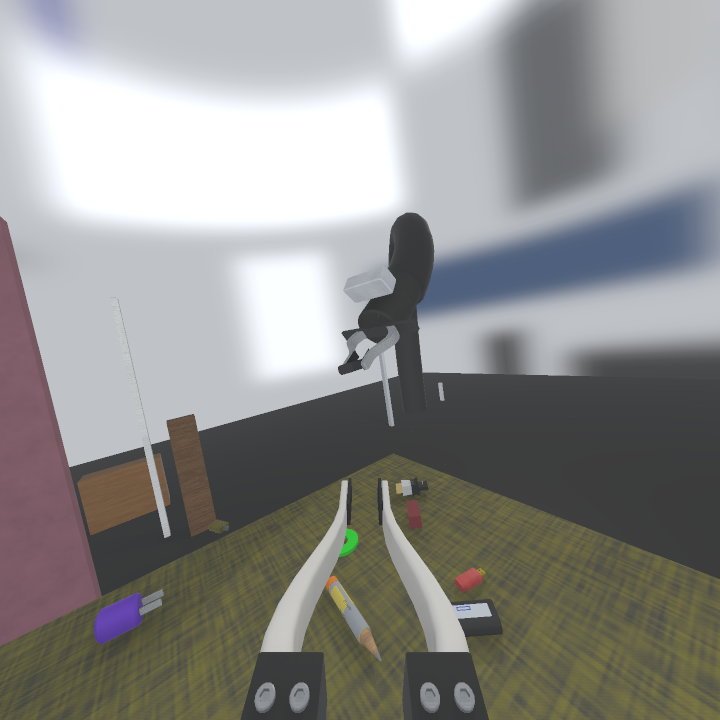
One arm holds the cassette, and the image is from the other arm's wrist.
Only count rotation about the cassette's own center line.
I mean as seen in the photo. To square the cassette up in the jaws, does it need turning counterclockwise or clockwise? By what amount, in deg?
10° clockwise
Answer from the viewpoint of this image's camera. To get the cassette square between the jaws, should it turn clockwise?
Yes
